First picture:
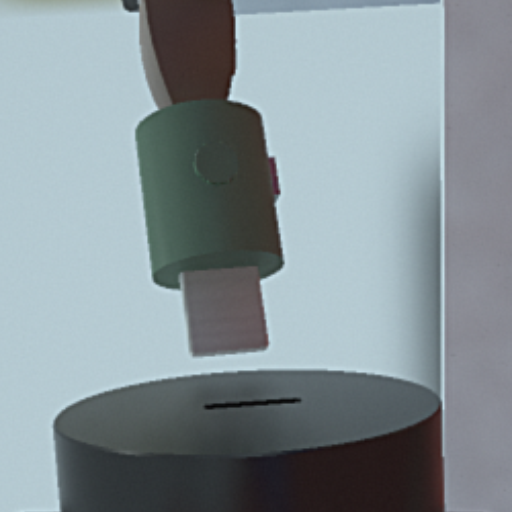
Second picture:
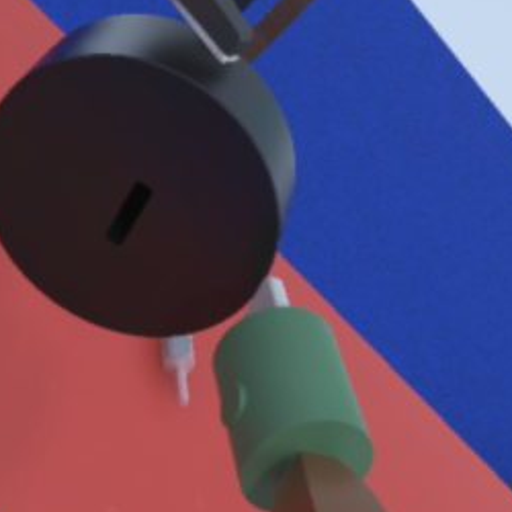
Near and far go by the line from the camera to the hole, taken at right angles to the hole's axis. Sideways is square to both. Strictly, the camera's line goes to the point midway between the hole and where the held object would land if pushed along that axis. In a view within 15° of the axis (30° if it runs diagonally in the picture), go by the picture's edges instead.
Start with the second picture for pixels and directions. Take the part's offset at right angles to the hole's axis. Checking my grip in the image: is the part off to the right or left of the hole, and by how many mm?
Right, 27.6 mm
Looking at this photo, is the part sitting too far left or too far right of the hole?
It's sitting too far right.
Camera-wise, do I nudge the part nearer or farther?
nearer
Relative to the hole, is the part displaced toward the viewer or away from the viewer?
Away from the viewer
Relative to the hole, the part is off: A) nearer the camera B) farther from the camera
B
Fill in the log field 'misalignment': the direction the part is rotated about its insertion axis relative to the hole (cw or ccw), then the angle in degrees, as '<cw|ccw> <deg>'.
ccw 6
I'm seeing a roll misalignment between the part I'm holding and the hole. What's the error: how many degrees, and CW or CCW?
6° CCW
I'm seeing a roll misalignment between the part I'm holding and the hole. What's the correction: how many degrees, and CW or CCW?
6° CW
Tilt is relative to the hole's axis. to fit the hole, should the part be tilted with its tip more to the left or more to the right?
right
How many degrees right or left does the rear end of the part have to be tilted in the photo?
21° left.
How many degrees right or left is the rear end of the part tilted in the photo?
21° right.
